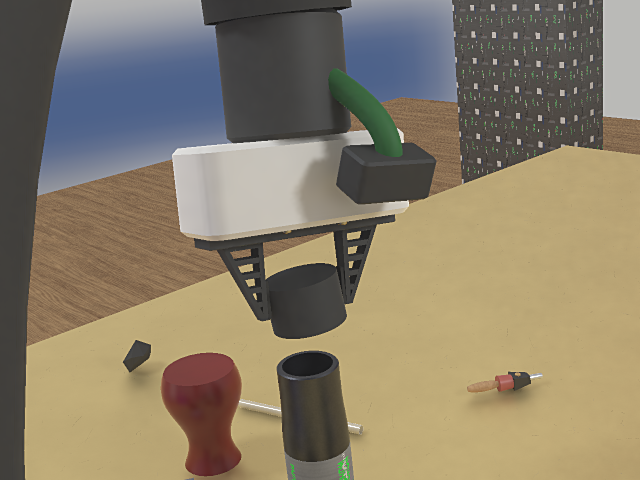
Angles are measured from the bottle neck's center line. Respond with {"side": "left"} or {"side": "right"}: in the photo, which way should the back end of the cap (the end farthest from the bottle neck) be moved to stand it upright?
{"side": "right"}
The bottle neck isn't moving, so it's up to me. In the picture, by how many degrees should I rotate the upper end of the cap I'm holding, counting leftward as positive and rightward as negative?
-6°
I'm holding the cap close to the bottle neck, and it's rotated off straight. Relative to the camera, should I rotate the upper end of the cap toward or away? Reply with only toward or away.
toward
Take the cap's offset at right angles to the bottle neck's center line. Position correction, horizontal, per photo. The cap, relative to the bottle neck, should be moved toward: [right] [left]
Left
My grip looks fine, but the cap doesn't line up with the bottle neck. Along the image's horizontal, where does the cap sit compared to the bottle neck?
To the right of it.
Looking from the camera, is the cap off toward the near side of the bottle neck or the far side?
Near side
